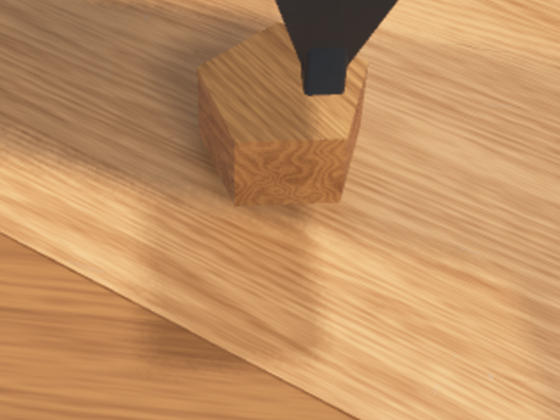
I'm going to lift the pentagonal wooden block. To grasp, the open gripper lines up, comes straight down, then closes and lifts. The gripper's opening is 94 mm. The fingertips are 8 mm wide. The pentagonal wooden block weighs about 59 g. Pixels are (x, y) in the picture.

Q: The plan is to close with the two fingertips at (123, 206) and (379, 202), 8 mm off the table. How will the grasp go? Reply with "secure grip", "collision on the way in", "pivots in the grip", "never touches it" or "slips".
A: slips
